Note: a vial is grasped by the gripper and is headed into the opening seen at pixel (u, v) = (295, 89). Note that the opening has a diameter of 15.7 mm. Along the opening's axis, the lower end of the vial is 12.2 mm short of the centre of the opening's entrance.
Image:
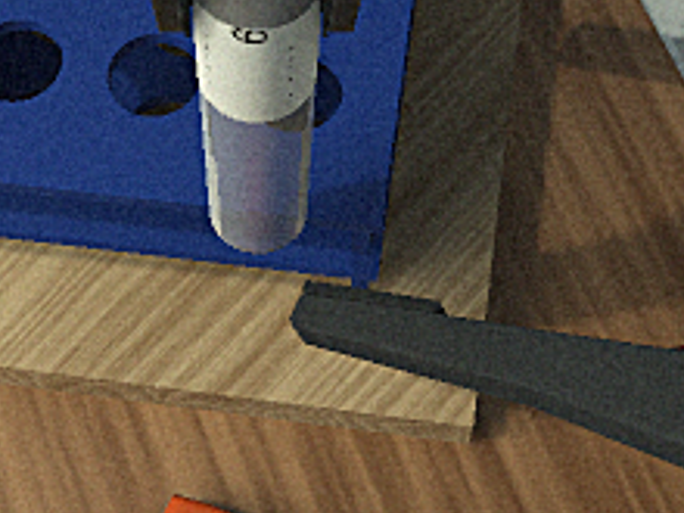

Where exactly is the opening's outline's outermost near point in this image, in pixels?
(299, 131)
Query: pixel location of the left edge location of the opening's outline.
(247, 94)
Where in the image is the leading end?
(258, 211)
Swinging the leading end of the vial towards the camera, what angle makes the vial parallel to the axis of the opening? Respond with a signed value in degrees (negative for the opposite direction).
0.4
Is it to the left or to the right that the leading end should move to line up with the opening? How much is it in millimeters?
7.5 mm right
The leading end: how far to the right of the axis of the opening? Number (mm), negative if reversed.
-7.5
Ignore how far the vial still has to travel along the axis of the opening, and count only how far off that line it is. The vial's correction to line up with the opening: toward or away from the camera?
Away
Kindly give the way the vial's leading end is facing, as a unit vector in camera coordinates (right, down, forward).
[0.01, 0.30, 0.96]
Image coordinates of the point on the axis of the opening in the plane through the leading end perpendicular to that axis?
(292, 47)
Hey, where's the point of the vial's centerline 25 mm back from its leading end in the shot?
(257, 127)
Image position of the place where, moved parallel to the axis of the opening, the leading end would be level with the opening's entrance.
(262, 246)
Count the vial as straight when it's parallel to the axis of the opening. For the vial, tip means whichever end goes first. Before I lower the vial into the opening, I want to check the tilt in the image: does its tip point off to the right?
No
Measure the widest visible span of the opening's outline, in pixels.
96
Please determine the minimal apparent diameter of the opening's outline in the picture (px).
84
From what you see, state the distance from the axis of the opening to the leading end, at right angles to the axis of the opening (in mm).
28.4
